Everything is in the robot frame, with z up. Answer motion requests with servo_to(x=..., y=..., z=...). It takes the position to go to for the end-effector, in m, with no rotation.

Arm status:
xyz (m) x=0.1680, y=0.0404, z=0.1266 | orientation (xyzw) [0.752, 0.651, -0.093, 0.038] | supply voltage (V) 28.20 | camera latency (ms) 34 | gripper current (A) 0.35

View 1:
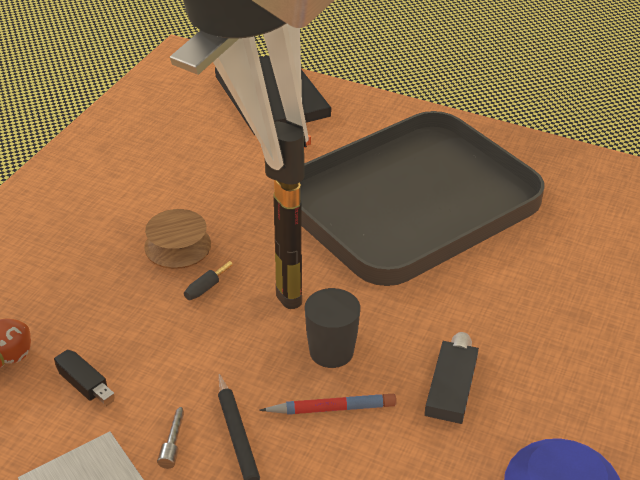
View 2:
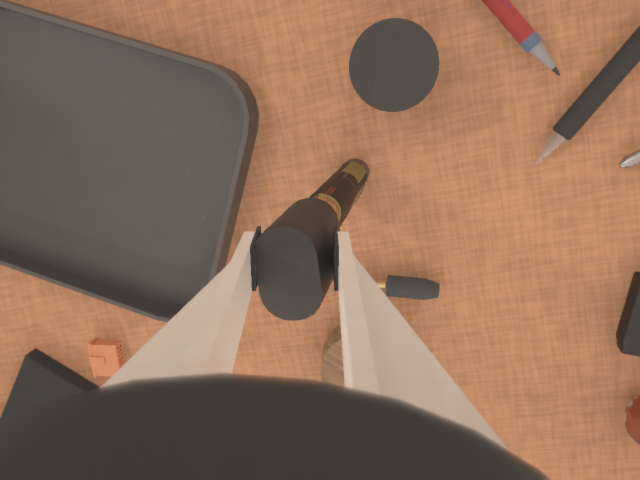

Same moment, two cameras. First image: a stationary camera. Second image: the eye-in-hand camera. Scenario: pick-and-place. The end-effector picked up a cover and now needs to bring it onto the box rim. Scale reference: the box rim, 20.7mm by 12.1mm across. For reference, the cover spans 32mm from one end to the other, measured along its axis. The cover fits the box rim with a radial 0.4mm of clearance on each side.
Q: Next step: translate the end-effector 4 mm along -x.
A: servo_to(x=0.1640, y=0.0404, z=0.1266)
